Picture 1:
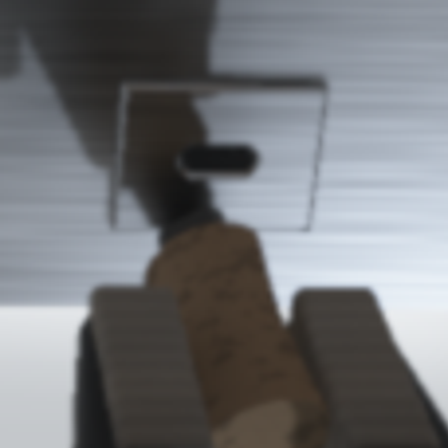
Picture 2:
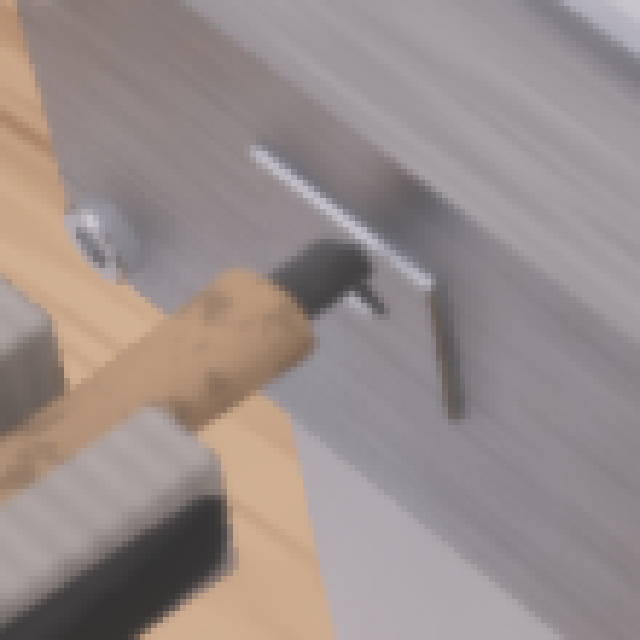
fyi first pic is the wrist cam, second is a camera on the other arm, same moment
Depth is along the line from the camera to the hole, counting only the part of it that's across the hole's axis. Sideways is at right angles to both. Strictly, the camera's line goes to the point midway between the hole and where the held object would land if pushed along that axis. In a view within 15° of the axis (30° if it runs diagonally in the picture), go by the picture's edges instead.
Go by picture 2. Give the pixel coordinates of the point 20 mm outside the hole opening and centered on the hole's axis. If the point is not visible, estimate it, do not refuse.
(92, 476)

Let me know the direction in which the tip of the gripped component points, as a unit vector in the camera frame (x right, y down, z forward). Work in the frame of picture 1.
[-0.03, -0.47, 0.88]

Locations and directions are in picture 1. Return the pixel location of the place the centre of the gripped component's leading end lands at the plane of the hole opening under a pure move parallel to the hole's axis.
(188, 221)

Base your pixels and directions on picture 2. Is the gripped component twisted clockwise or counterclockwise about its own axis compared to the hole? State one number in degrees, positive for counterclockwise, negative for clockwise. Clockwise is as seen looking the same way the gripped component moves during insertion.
29

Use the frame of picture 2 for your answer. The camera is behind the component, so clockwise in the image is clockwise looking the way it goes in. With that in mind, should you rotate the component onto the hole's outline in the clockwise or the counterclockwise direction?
Rotate it in the clockwise direction.

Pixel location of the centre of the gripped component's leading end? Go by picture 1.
(190, 227)

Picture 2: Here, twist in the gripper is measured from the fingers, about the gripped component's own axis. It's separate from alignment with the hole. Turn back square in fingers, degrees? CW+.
+29°

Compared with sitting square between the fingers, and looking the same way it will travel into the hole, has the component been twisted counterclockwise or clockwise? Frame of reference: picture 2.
counterclockwise

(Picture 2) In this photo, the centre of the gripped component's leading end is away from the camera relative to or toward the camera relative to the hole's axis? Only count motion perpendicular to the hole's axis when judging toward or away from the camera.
Toward

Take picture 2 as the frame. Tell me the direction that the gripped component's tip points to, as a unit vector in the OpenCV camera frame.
[0.69, -0.55, 0.48]

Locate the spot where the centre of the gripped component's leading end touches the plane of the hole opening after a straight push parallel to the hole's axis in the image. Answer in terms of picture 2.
(362, 245)

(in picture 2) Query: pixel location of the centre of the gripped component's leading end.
(347, 256)

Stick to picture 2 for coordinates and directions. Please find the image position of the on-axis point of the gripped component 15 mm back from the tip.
(150, 398)

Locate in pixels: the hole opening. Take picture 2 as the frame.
(351, 288)

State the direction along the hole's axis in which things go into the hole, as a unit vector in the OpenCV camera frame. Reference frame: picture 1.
[-0.03, -0.47, 0.88]

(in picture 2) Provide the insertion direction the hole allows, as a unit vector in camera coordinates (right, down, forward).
[0.69, -0.55, 0.48]

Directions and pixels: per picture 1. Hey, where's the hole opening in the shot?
(219, 161)

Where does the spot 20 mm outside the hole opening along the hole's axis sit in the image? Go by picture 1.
(264, 279)
